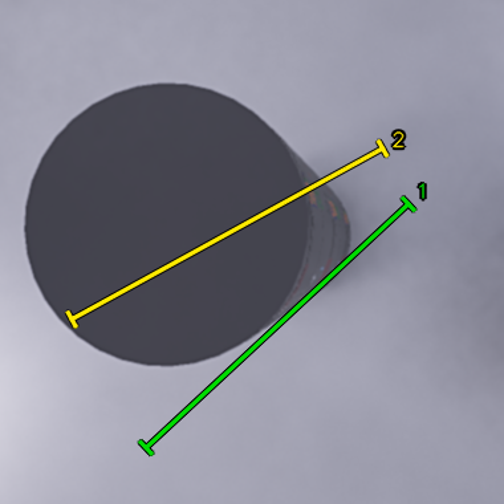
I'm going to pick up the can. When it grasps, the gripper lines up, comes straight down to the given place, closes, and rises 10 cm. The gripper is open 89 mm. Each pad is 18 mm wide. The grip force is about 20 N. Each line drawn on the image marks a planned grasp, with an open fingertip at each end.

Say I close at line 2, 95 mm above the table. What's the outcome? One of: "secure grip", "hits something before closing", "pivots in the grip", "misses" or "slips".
secure grip
